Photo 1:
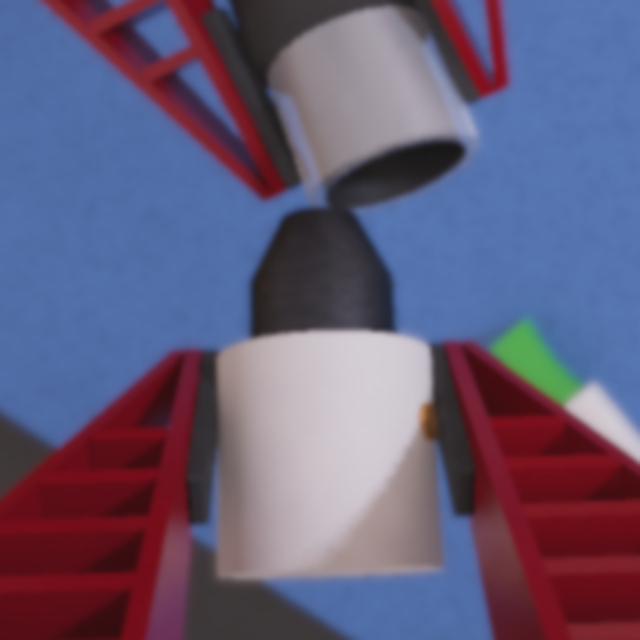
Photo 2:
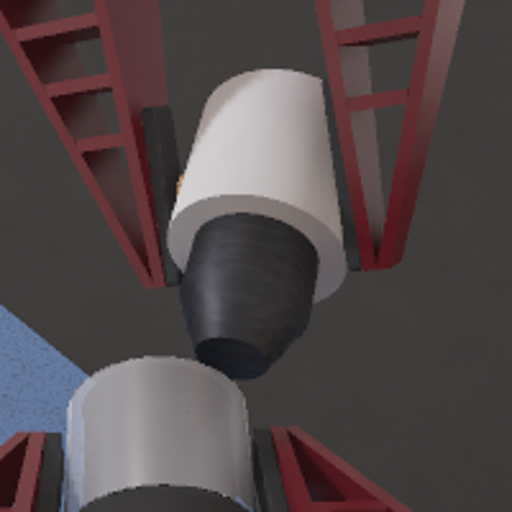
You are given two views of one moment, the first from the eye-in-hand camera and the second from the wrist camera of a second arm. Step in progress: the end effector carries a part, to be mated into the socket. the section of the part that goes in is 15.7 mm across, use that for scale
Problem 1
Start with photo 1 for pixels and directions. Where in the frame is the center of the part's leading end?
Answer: (319, 218)
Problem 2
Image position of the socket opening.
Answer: (396, 175)
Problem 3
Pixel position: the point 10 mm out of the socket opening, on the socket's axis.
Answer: (426, 255)
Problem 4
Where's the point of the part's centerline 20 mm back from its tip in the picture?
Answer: (325, 400)
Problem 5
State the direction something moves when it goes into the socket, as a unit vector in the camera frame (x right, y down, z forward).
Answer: [-0.31, -0.88, 0.37]
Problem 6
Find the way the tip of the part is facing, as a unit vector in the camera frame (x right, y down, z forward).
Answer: [-0.03, -0.92, 0.39]
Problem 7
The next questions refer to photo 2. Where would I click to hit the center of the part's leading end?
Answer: (231, 359)
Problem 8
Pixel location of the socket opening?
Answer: (157, 410)
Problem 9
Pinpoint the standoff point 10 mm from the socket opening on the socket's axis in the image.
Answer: (154, 343)
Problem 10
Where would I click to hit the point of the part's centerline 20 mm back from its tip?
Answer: (262, 226)
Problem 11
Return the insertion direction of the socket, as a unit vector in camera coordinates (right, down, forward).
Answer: [0.02, 0.69, -0.73]
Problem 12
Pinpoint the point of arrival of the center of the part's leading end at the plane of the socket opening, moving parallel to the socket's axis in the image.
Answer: (233, 378)
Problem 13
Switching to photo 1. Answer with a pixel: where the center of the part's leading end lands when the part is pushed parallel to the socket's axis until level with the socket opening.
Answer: (311, 196)
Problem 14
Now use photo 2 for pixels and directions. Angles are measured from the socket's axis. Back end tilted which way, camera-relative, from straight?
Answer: Toward the camera.
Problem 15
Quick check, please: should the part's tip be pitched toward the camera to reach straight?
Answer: Yes
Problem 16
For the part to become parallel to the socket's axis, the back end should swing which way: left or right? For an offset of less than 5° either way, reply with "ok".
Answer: left
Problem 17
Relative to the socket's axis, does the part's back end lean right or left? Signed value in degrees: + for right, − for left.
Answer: 15
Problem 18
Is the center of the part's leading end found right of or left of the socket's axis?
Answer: right
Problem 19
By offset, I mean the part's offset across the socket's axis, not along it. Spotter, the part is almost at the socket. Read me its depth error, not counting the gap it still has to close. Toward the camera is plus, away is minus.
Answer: +5.3 mm
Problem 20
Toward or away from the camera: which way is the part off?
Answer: Toward the camera
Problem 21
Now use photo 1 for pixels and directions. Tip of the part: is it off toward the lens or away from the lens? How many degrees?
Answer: Away from the lens, 3°
